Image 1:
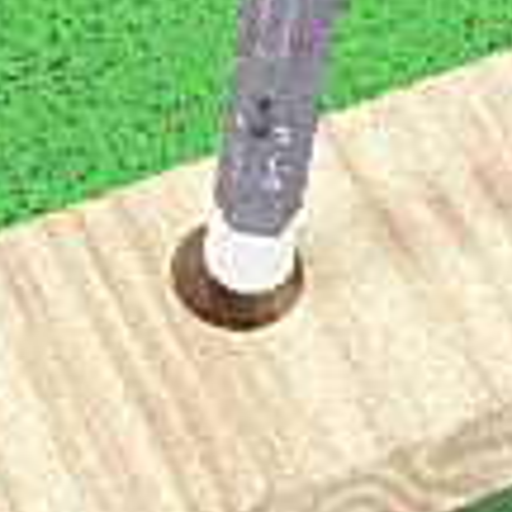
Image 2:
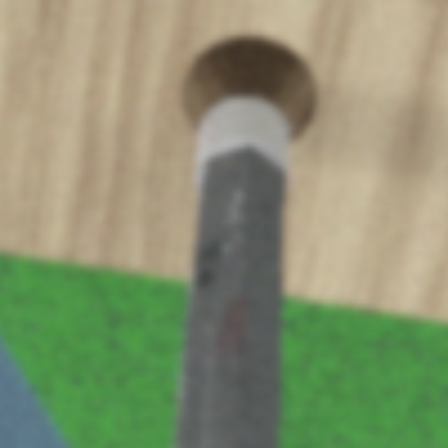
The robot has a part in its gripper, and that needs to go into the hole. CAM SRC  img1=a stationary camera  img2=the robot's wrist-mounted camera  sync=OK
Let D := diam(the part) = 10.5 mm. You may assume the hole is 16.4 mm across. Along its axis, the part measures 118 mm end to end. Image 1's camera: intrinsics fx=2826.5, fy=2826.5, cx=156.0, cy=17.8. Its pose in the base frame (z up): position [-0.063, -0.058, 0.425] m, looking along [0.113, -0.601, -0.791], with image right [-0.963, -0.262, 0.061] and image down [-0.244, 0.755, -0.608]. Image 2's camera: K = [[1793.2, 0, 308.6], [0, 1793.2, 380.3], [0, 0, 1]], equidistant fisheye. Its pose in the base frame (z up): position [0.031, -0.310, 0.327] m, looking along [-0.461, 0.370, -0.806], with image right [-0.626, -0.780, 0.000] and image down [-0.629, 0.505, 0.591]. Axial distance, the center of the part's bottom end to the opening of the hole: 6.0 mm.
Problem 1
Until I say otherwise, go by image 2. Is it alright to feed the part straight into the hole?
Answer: Yes. It's lined up and straight, so slide it straight in.
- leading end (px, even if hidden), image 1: (248, 258)
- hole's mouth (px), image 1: (237, 273)
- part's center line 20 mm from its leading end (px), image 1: (263, 163)
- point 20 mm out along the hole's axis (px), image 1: (252, 180)
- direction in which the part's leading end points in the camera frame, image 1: [-0.06, 0.61, 0.79]
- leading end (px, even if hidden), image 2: (245, 133)
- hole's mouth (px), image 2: (249, 96)
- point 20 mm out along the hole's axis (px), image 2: (244, 179)
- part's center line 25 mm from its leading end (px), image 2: (238, 246)
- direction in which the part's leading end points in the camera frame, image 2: [0.00, -0.59, 0.81]
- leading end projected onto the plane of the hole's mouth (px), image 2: (246, 109)
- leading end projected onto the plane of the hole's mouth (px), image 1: (244, 285)
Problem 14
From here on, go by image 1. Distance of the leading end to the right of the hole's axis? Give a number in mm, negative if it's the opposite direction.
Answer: 1.0
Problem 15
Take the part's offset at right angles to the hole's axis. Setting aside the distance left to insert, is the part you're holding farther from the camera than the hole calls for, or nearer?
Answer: Nearer
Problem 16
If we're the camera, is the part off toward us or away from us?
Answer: toward us
